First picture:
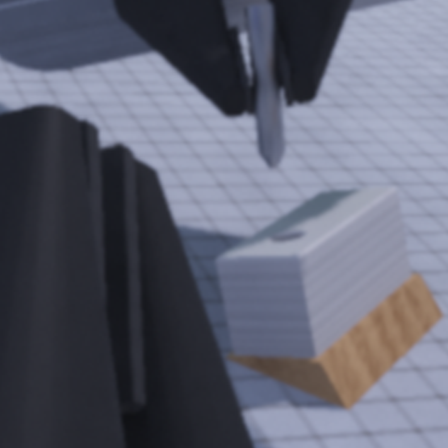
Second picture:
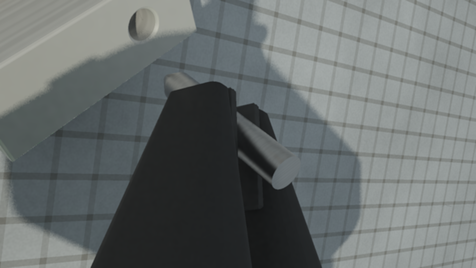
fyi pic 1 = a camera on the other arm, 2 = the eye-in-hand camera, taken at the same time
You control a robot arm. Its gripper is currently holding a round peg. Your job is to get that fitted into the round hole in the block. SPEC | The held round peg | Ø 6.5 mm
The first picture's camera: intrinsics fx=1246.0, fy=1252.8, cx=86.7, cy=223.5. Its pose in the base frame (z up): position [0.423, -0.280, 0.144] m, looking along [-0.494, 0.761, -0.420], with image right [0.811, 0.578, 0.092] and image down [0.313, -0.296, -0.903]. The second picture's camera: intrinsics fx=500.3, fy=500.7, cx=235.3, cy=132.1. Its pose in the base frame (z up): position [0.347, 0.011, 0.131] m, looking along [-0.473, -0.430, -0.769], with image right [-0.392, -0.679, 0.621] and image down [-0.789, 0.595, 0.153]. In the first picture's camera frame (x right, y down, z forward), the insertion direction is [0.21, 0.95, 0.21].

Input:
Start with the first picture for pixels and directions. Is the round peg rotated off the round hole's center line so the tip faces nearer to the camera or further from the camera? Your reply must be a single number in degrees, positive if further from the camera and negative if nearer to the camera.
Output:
-6
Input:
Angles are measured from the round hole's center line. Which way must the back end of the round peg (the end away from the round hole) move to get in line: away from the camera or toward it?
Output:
Toward it
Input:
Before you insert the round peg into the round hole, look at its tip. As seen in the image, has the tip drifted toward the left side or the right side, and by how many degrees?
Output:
The left side, 5 degrees
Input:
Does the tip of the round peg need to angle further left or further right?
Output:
Further right
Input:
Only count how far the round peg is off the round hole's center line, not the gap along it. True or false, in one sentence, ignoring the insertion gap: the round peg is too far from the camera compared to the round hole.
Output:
True, it is too far from the camera.
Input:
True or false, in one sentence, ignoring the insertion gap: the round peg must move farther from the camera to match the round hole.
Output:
False, it must not move farther from the camera.
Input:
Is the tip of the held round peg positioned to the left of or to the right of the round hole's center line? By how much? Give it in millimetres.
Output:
Left, 0.2 mm
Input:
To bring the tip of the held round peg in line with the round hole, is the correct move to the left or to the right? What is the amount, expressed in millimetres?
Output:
Right, 0.2 mm
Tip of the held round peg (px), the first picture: (273, 168)
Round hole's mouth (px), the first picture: (286, 236)
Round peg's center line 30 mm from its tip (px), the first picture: (261, 37)
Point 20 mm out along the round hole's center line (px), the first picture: (271, 151)
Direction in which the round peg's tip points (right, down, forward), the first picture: [0.11, 0.99, 0.12]
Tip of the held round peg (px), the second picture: (167, 78)
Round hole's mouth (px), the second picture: (143, 25)
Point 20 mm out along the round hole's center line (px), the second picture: (203, 55)
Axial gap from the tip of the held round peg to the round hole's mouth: 14.5 mm
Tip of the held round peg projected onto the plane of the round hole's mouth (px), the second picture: (126, 55)
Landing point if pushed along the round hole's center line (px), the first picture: (284, 228)
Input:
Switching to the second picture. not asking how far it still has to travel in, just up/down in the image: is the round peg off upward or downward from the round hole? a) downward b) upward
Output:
a
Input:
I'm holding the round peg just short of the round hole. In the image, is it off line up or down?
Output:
down
